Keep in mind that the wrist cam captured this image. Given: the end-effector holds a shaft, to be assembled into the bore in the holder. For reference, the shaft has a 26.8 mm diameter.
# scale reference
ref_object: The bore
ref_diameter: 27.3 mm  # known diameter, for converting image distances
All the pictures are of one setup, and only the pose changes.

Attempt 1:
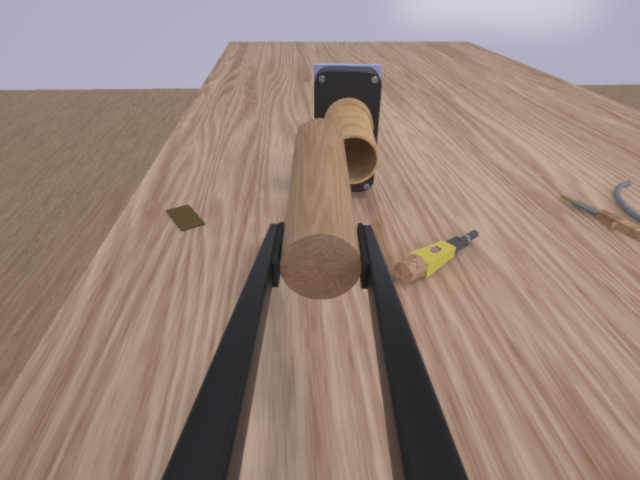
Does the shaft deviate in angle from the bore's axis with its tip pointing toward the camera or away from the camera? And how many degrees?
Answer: Toward, 1 degree
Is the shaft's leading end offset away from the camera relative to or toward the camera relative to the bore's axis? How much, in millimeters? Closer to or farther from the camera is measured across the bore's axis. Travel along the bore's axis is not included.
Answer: Toward, 14.3 mm
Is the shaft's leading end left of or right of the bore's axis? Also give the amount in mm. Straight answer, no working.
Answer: Left, 18.5 mm
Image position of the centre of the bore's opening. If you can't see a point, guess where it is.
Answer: [353, 160]
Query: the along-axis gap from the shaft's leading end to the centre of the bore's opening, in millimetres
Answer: 5.6 mm

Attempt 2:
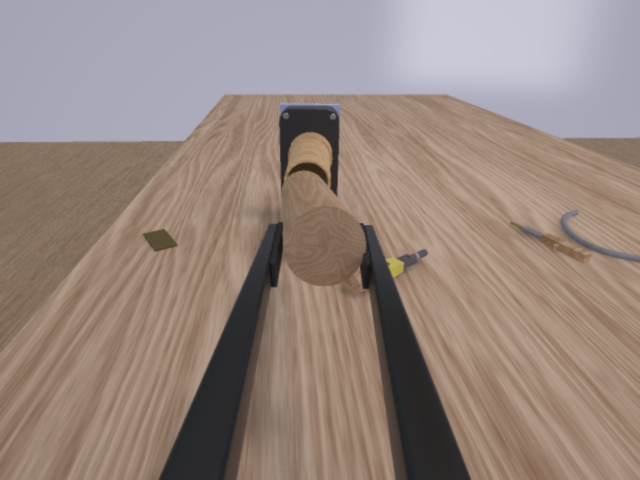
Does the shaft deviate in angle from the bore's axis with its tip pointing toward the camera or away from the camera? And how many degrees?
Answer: Away, 12 degrees
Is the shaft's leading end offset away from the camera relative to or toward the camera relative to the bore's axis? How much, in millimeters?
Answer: Toward, 3.0 mm
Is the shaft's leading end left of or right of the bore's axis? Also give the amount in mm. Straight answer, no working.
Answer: Left, 1.0 mm
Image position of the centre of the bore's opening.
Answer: [307, 182]
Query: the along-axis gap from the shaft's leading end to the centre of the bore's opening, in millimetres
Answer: 29.9 mm

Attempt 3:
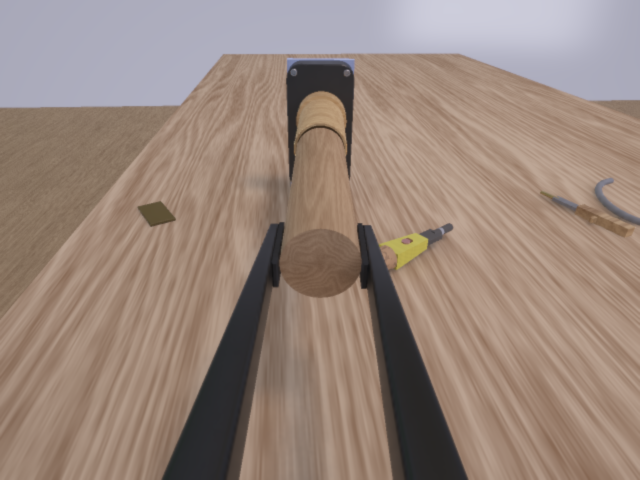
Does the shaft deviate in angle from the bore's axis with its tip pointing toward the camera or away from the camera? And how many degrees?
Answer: Away, 1 degree
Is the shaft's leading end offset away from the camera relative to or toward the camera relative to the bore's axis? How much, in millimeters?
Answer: 0.0 mm
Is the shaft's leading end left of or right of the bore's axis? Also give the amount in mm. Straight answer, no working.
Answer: 0.0 mm
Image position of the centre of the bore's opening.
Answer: [320, 149]
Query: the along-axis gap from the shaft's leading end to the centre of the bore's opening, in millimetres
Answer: 4.1 mm

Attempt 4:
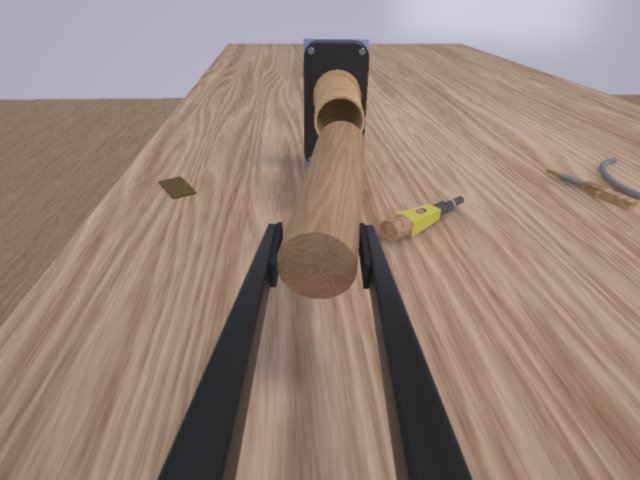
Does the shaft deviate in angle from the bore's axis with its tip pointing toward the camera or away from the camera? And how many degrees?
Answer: Toward, 1 degree
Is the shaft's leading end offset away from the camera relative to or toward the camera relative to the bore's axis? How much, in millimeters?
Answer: Away, 6.1 mm
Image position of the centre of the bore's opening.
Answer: [339, 121]
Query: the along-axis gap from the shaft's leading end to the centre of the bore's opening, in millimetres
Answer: 24.3 mm
